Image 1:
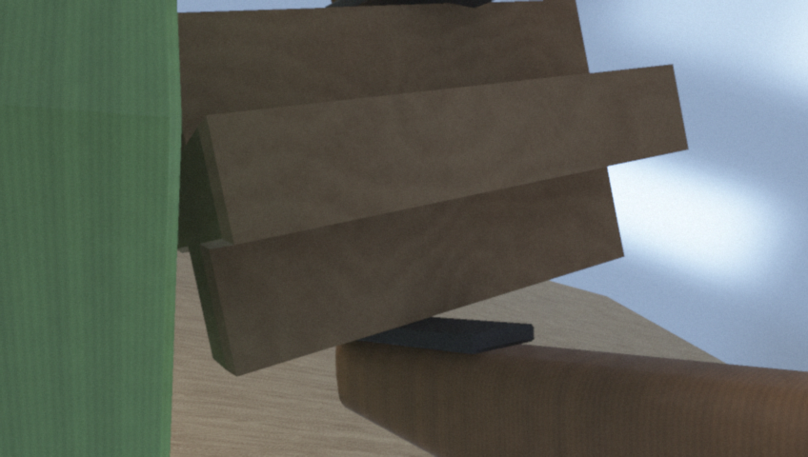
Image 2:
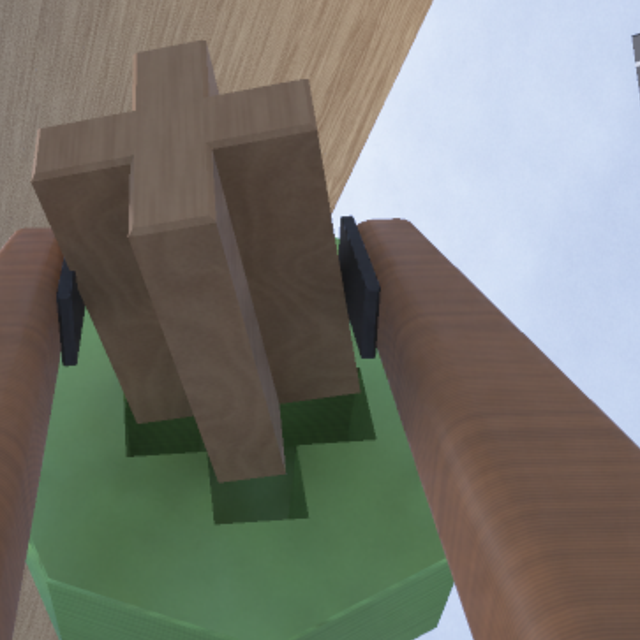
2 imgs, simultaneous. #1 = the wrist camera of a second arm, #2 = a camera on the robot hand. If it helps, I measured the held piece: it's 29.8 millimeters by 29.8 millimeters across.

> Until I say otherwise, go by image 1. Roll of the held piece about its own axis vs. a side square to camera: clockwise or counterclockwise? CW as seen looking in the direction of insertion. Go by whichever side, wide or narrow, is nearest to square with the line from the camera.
Clockwise

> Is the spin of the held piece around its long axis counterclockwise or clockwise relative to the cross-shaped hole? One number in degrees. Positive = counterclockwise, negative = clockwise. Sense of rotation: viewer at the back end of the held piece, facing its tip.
-3.0

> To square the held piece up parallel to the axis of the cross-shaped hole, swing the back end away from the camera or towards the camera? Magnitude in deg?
Towards, 2.4°

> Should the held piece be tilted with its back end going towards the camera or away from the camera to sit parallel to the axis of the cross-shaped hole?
Towards

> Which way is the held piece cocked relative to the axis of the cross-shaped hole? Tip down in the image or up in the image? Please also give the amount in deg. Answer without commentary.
Down, 11.3°

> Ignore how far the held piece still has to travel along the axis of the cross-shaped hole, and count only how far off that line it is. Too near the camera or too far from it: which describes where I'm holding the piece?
Too far from it.

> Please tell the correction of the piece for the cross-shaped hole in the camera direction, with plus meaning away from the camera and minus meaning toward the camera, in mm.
-2.1 mm
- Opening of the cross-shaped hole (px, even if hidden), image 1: (145, 200)
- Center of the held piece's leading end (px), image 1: (184, 203)
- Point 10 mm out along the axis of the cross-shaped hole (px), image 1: (269, 203)
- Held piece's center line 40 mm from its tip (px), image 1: (540, 142)
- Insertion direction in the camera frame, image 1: [-0.90, 0.00, -0.43]
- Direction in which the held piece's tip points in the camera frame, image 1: [-0.87, 0.20, -0.45]
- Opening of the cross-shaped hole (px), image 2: (246, 411)
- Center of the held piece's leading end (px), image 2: (246, 385)
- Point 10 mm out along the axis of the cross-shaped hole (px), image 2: (248, 367)
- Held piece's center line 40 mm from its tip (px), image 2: (181, 167)
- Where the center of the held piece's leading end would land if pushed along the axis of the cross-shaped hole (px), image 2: (245, 398)
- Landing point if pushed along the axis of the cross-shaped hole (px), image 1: (145, 202)

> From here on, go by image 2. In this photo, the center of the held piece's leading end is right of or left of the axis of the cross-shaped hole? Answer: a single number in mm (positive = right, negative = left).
-0.3
